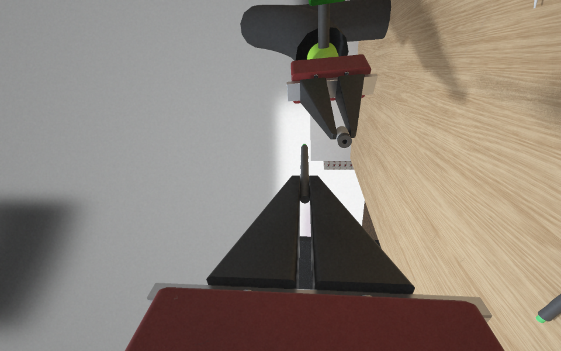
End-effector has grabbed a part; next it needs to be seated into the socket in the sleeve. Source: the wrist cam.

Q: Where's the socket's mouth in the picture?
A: (344, 141)
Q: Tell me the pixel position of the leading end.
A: (304, 145)
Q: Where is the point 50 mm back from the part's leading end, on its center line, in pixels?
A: (304, 177)
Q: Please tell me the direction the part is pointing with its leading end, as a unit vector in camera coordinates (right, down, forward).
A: [0.09, -0.53, 0.84]
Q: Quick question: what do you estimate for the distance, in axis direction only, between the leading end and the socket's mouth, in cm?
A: 1.9 cm
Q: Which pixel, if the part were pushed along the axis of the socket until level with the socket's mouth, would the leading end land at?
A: (304, 136)
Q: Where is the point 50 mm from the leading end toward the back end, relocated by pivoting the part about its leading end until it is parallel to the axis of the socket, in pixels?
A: (304, 177)
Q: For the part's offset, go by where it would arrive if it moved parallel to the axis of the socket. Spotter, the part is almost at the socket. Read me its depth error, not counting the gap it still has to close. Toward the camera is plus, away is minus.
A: +14 mm
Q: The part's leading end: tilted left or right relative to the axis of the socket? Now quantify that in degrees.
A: 0°
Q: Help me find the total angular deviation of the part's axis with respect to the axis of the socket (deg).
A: 0°
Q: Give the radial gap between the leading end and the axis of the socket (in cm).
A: 3.7 cm
